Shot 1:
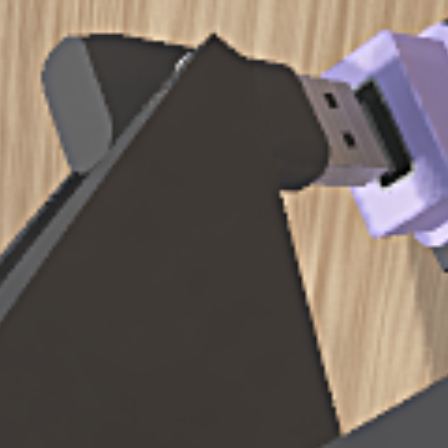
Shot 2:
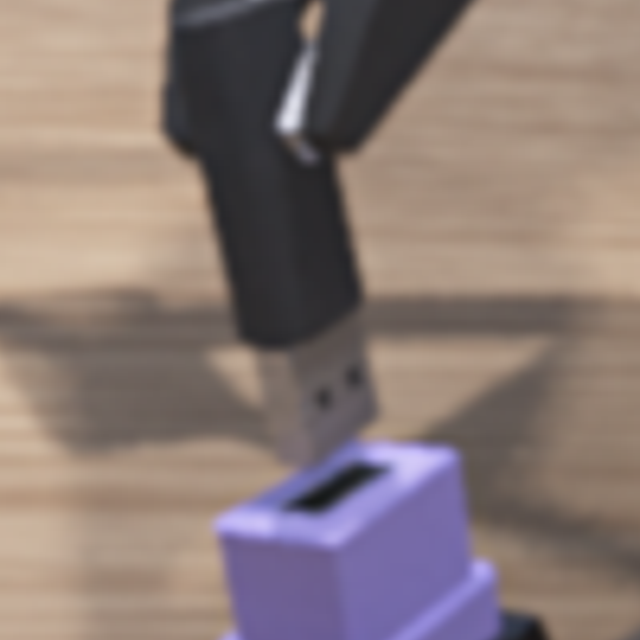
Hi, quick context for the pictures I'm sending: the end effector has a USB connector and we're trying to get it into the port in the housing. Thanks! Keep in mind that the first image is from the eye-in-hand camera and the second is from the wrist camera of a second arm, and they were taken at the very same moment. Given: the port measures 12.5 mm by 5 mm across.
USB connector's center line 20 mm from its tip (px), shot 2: (286, 241)
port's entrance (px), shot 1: (377, 134)
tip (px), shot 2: (331, 442)
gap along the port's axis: 5 mm
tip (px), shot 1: (356, 134)
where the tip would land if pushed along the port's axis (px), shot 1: (378, 134)
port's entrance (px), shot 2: (338, 487)
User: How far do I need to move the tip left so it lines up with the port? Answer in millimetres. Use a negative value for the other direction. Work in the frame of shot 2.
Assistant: 0
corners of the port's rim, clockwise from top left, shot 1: (343, 99), (372, 79), (414, 170), (383, 189)
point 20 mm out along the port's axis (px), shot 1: (270, 131)
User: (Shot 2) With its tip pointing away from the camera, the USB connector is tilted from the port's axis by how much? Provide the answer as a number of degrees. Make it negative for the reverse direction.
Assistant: 1
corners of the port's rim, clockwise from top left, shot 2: (278, 510), (354, 460), (396, 465), (320, 516)
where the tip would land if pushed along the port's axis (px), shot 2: (338, 487)
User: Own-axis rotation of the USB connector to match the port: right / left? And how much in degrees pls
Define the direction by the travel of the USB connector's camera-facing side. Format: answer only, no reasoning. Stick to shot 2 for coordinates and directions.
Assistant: left, 3 deg
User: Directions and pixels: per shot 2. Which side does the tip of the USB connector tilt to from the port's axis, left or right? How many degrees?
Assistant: right, 3 deg
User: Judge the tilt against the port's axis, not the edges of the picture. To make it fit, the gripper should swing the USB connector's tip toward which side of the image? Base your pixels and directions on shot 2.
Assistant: Left
